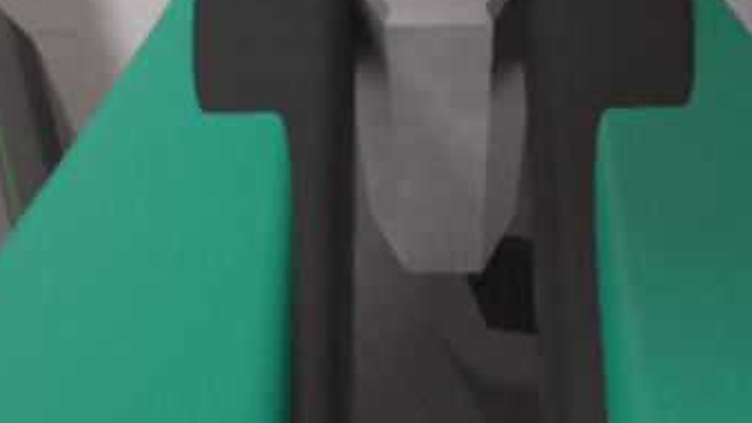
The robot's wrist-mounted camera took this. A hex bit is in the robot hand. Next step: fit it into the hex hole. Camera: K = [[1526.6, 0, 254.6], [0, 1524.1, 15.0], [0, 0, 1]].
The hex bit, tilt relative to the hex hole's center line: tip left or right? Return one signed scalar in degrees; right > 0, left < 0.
-2

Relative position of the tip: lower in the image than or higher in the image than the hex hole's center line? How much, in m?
Lower, 0.0006 m

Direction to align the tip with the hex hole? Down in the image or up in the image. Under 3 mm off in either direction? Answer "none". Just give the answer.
none

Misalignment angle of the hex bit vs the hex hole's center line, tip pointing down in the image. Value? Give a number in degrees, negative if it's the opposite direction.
9

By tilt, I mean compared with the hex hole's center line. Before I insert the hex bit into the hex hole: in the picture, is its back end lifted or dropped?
Lifted

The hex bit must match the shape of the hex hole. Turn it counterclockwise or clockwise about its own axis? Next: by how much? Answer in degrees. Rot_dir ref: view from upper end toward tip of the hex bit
Clockwise, 8 degrees
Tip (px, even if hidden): (442, 214)
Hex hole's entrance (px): (520, 284)
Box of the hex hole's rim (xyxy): [467, 234, 573, 335]
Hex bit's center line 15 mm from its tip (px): (440, 119)
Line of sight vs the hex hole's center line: 8 degrees
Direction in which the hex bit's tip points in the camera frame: [0.12, 0.45, 0.88]
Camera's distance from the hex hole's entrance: 13.3 cm

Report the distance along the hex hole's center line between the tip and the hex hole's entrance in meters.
Hard to tell when looking along the axis: about 0.0320 to 0.0460 m. A look from the side would settle it.
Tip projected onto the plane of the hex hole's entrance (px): (455, 292)
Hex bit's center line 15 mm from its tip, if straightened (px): (434, 164)
